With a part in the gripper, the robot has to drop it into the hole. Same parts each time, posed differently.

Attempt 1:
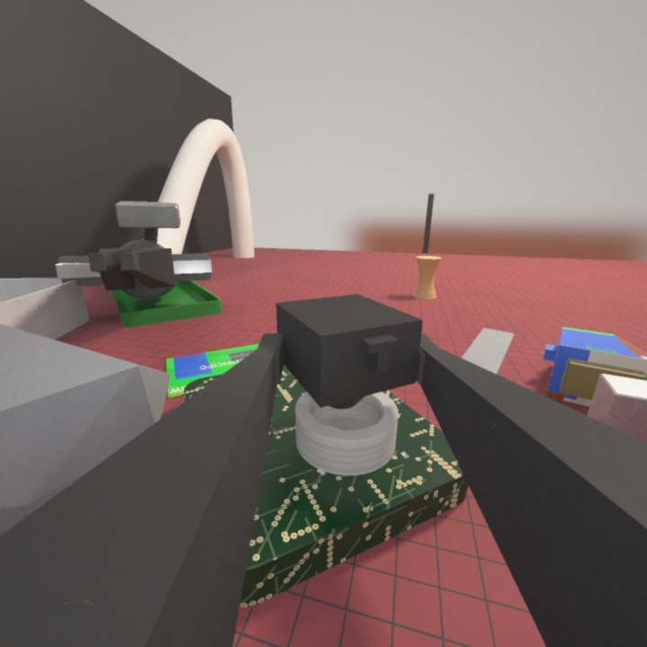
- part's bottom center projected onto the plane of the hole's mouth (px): (340, 400)
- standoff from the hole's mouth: 0 mm

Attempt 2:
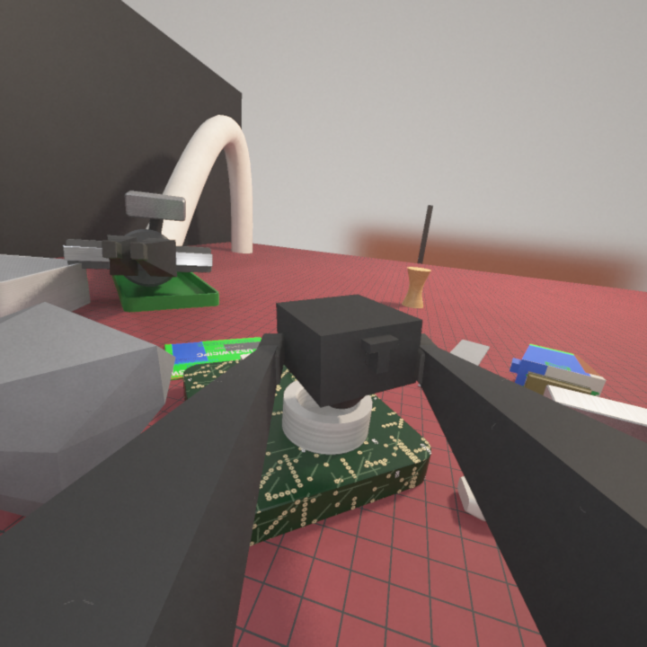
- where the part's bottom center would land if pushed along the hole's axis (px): (338, 414)
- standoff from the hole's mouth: 7 mm
